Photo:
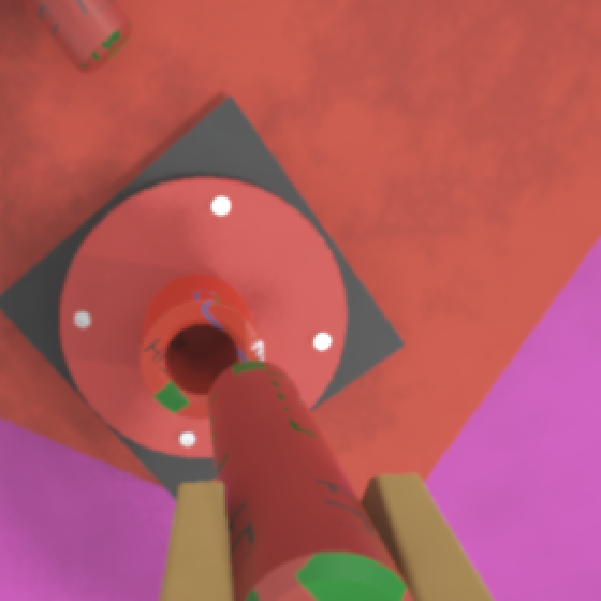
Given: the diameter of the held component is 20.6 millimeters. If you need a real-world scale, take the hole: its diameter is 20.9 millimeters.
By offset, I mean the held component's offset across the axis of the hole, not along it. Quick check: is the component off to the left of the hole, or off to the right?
It's off to the right.
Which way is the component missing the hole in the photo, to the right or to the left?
It's missing it to the right.
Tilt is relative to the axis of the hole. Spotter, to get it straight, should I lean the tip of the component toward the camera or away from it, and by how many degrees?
Toward the camera, 2°
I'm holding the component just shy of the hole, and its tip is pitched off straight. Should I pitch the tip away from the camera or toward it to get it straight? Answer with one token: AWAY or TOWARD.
TOWARD
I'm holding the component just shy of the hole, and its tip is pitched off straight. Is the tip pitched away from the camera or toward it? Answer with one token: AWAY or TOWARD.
AWAY
